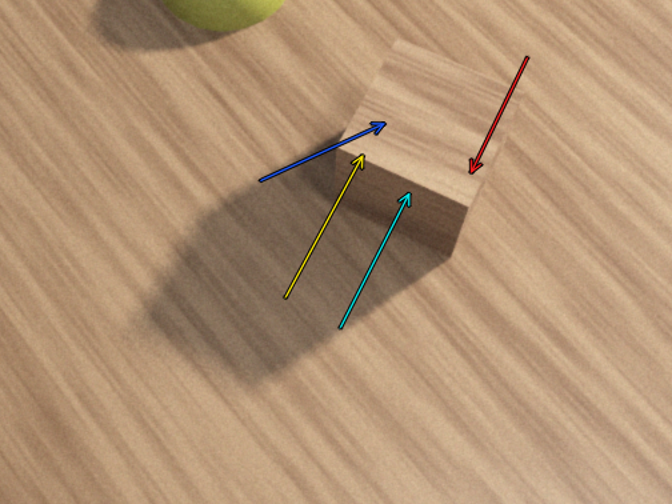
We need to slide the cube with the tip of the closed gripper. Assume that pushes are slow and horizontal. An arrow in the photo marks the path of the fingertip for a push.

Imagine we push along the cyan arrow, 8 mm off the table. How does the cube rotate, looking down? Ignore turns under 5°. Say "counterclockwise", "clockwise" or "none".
none
